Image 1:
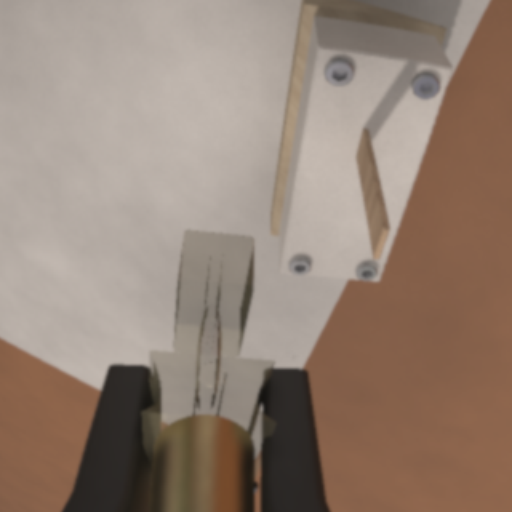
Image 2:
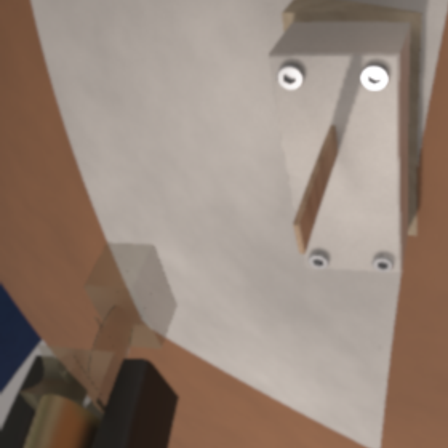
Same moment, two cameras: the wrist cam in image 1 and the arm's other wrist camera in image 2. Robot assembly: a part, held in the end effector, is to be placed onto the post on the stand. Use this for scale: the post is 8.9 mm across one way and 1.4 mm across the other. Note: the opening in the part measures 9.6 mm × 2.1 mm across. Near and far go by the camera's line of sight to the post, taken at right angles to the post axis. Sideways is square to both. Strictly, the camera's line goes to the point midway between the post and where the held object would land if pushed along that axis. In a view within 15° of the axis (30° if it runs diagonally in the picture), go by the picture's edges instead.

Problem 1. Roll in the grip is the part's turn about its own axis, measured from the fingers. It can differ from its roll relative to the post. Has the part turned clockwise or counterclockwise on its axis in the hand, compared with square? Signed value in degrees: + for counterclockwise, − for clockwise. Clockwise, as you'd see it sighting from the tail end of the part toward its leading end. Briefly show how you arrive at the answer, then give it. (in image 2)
Across its leading end, its midline runs from (119, 273) to (166, 276)
Square in the fingers, that would run from (121, 276) to (165, 273)
So it's rolled about 9° clockwise
So: -9

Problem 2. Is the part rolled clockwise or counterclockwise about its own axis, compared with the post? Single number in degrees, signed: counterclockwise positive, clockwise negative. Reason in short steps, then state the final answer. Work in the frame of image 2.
Across its leading end, its midline runs from (119, 273) to (166, 276)
Matched to the post, that would run from (120, 275) to (166, 275)
So it's rolled about 4° clockwise
So: -4

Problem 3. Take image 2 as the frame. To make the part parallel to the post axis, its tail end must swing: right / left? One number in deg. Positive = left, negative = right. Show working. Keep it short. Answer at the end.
Leading end at (142, 275)
30 mm back along its center line: (92, 401)
If it were straight, that would be at (90, 401)
The difference has a component of 2.2 px right
At about 5.14 px/mm, that's 2.2 / 5.14 = 0.4 mm
Its tail end leans asin(0.4 / 30) = 1° that way, so its leading end points left
So: 1
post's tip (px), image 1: (381, 245)
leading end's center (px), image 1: (214, 271)
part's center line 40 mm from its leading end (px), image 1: (202, 483)
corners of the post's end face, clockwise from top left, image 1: (383, 228), (390, 229), (379, 260), (373, 260)
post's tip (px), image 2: (298, 240)
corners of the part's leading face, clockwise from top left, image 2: (105, 241), (154, 243), (178, 306), (132, 302)
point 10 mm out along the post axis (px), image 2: (287, 275)
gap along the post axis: 12.1 mm
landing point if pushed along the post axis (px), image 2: (162, 234)
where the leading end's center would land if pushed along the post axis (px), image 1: (218, 226)
